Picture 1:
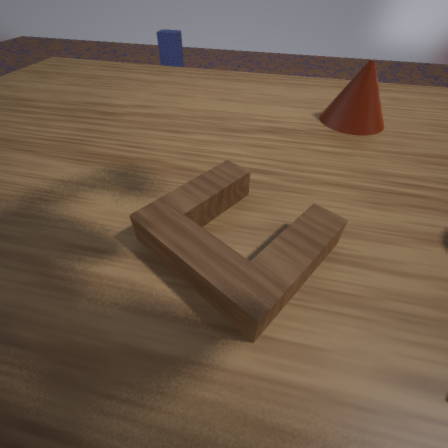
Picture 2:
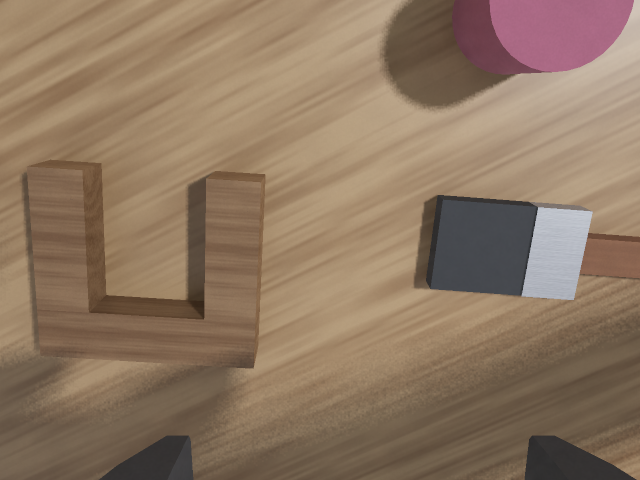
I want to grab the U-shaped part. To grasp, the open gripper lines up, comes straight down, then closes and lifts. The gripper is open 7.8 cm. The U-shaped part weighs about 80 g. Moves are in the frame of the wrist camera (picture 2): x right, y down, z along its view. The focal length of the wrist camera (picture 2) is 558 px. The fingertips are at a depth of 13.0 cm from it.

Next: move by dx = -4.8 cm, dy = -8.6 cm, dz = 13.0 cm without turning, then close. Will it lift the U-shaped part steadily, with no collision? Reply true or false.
true
